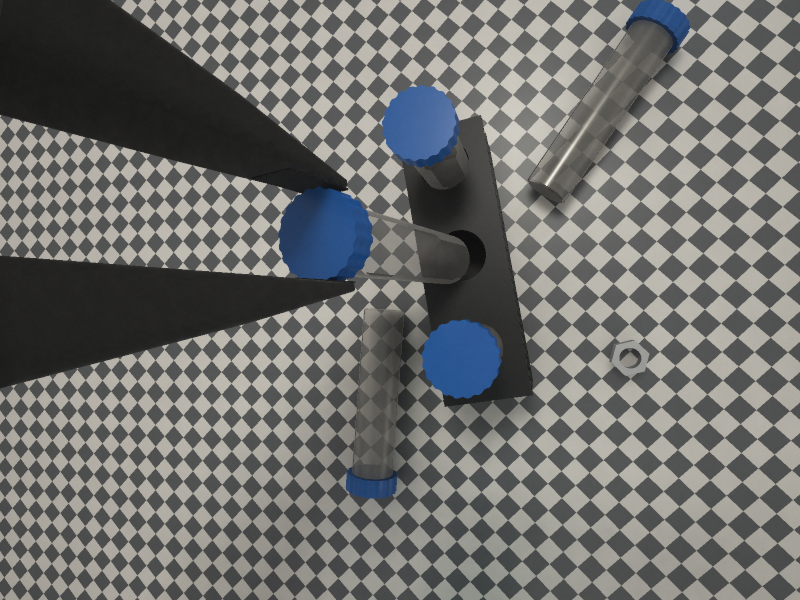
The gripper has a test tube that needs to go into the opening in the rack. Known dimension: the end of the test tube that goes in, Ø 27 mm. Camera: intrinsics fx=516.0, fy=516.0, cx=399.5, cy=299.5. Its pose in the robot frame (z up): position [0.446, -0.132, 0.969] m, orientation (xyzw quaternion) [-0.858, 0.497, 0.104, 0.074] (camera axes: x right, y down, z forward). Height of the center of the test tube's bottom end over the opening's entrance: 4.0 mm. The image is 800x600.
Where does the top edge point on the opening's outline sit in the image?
[460, 230]

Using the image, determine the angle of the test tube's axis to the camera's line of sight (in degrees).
23

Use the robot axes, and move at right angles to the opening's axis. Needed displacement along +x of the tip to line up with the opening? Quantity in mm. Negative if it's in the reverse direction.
5.7

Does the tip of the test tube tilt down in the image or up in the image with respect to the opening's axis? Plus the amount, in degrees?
1° up

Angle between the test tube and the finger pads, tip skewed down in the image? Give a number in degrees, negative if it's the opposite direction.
0

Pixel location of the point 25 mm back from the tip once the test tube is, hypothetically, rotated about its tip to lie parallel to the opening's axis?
[439, 255]

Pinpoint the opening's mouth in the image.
[460, 255]

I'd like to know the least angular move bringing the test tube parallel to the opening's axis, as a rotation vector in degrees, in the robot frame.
[11, 7, 0]

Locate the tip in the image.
[447, 259]

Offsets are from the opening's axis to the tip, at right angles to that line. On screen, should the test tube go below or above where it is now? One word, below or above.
above

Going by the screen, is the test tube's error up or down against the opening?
The error is down on the screen.

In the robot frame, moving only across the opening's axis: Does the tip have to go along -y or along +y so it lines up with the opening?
-y

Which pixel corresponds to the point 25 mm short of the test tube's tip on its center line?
[428, 256]

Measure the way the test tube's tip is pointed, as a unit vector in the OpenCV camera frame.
[0.47, 0.00, 0.89]

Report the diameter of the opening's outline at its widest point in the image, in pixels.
51

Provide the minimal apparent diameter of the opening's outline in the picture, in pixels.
50

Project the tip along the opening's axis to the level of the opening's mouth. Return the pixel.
[448, 260]

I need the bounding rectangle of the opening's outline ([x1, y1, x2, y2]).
[435, 230, 485, 280]
